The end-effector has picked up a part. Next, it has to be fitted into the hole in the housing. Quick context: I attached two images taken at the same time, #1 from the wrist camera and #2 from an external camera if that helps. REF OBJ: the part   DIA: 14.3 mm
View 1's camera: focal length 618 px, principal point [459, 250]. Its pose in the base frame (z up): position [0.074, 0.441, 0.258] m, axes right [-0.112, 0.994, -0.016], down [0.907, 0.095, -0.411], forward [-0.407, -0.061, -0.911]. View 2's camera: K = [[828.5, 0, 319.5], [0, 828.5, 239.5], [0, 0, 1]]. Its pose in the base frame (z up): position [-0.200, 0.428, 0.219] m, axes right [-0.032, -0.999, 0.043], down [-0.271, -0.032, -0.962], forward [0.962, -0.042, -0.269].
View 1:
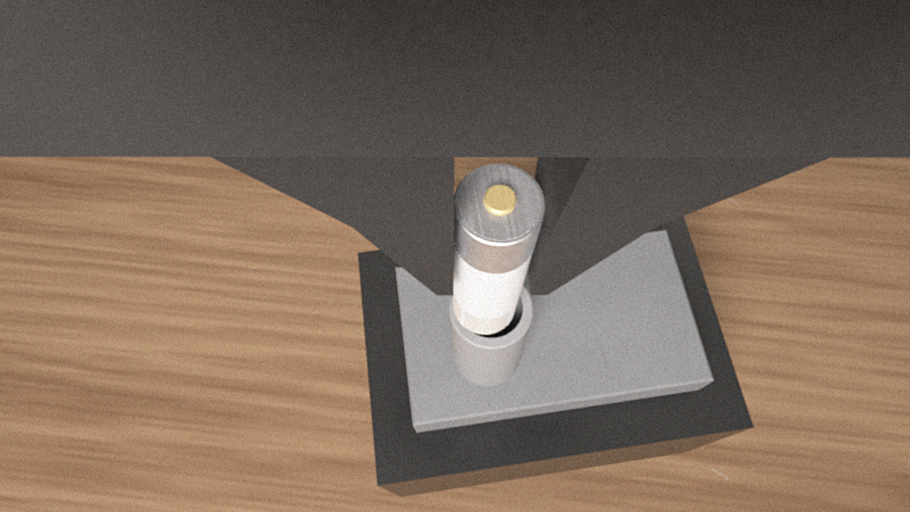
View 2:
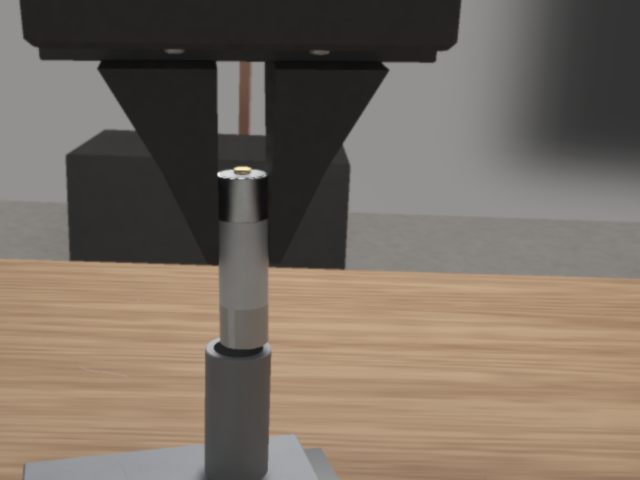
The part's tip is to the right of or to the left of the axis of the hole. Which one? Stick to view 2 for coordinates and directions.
right
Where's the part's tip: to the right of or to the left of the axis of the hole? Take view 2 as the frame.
right
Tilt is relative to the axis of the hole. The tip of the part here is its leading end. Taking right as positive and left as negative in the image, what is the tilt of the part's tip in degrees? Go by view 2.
2°
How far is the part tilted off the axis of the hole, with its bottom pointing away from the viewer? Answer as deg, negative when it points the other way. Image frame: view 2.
-1
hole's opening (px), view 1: [491, 307]
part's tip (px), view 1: [484, 304]
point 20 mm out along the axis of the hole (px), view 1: [494, 275]
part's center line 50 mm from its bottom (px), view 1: [499, 202]
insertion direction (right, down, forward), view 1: [0.02, 0.41, 0.91]
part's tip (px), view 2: [244, 341]
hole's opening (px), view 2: [238, 347]
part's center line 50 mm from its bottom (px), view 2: [242, 173]
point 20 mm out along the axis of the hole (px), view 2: [239, 283]
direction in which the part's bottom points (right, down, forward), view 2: [-0.01, 0.97, 0.26]
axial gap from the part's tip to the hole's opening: 0.2 cm
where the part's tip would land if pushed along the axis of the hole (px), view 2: [244, 347]
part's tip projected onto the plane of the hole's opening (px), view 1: [484, 307]
